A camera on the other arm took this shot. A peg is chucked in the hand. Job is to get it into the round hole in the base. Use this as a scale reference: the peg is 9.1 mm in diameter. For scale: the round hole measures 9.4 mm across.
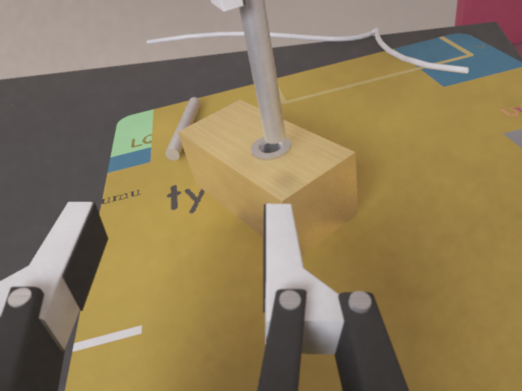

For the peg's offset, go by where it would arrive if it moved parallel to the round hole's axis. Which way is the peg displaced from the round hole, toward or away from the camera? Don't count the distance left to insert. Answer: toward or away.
toward
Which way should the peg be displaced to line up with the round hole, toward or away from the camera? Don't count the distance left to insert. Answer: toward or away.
away
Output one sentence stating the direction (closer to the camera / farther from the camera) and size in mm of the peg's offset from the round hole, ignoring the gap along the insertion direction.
The peg is 12 mm closer to the camera.
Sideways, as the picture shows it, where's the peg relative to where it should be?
Too far right
